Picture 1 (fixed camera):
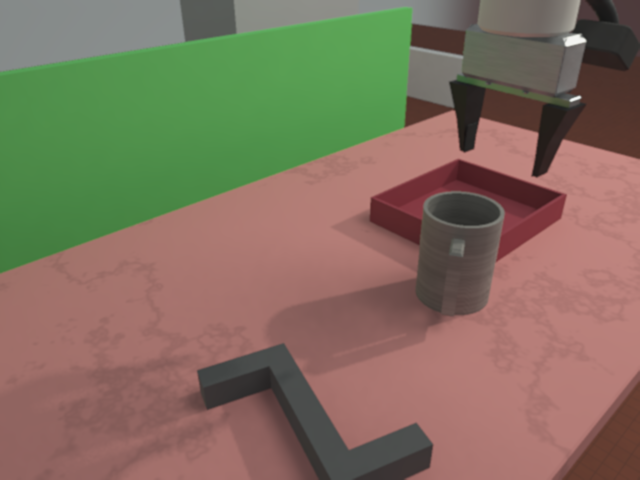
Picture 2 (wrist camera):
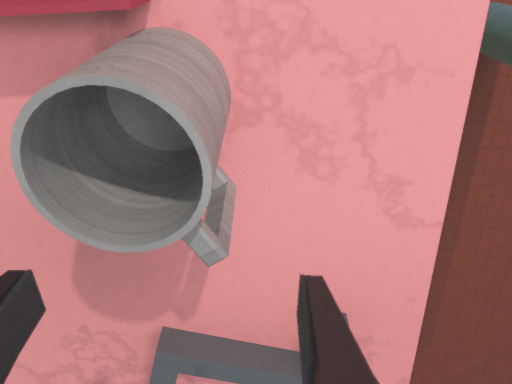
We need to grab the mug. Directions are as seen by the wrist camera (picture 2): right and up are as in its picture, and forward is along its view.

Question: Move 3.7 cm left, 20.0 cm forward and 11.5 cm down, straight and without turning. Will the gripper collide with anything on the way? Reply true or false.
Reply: false
